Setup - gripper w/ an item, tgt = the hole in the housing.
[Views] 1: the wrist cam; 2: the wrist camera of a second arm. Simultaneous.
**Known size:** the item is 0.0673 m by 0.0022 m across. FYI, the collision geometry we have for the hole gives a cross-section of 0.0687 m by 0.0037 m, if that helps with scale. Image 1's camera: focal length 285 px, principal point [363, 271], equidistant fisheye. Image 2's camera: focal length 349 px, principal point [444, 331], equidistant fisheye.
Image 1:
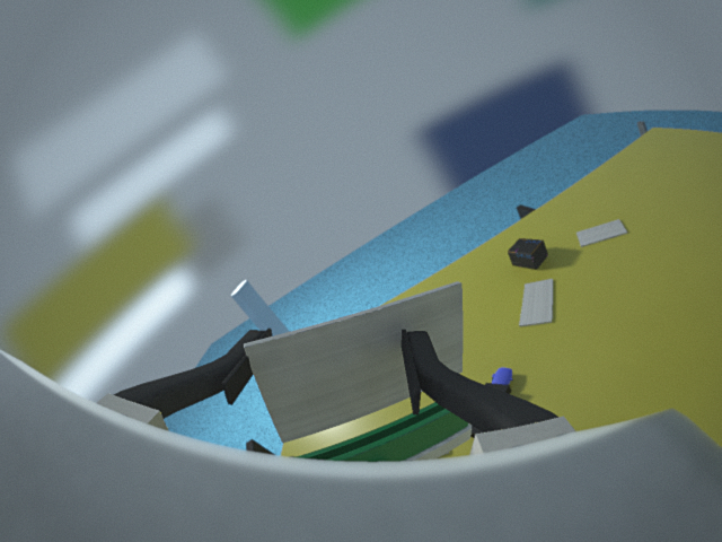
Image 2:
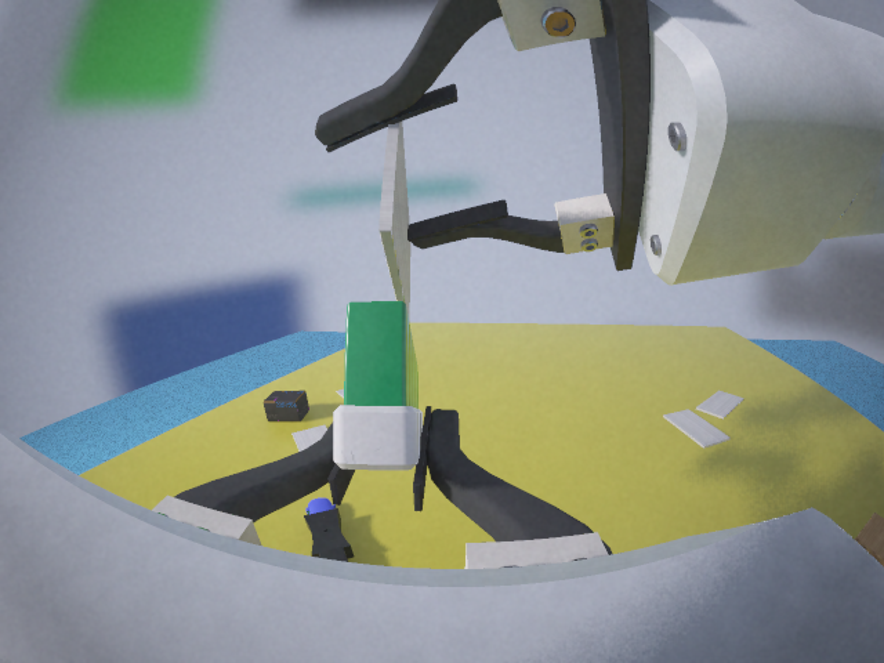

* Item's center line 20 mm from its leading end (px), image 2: [401, 228]
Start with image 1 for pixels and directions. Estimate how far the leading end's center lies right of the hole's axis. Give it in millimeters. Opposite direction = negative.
0.5
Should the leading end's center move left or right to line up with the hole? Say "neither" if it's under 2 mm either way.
neither
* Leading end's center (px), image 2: [399, 295]
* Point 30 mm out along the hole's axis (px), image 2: [398, 239]
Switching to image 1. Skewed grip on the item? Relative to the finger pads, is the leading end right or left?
Right
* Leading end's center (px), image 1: [380, 407]
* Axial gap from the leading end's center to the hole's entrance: 13.7 mm
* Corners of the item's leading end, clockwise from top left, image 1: [283, 438], [457, 370], [460, 373], [284, 443]
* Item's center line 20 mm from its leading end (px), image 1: [372, 358]
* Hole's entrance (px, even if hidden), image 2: [396, 347]
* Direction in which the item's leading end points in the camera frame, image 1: [0.14, 0.96, 0.25]
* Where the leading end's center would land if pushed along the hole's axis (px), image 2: [398, 347]
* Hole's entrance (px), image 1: [382, 434]
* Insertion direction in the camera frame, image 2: [0.02, 0.97, -0.23]
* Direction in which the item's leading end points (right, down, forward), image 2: [0.02, 0.97, -0.23]
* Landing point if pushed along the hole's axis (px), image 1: [384, 434]
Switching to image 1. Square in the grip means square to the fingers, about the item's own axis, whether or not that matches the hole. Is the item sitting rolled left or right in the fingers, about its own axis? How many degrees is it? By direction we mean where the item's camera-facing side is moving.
25.1° right
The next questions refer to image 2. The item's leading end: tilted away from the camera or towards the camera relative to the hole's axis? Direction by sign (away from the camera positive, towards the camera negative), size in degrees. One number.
0.0
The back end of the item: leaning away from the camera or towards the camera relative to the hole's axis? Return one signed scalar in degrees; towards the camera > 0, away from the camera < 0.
0.0
